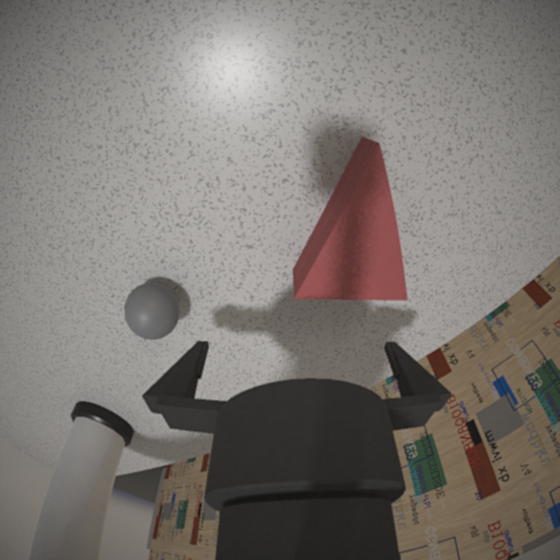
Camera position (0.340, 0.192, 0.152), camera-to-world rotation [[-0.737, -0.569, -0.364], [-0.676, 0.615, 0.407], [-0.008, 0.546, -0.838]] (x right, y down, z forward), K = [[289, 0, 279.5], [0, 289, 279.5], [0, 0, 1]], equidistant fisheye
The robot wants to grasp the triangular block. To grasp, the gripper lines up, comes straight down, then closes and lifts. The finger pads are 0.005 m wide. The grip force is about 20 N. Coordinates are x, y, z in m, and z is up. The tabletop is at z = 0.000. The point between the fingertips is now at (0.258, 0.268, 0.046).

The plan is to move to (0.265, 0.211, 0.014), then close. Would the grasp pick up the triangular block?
Yes.

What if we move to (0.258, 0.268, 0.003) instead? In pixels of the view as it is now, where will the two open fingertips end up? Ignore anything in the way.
(221, 296) and (367, 298)

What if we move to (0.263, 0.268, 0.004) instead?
(215, 293) and (363, 295)

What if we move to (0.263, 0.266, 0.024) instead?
(211, 312) and (373, 313)

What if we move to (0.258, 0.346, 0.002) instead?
(168, 351) and (286, 356)

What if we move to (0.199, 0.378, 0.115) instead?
(186, 513) and (316, 520)

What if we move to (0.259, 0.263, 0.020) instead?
(221, 307) and (379, 308)
